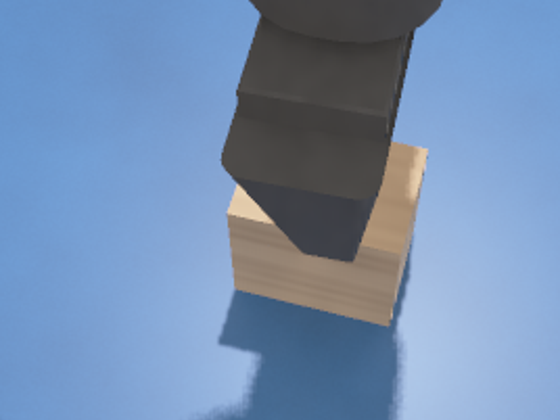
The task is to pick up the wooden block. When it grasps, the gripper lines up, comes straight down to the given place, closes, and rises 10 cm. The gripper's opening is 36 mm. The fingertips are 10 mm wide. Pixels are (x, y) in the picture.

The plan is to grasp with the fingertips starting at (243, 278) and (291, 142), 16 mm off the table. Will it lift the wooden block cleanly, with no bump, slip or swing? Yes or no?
Yes
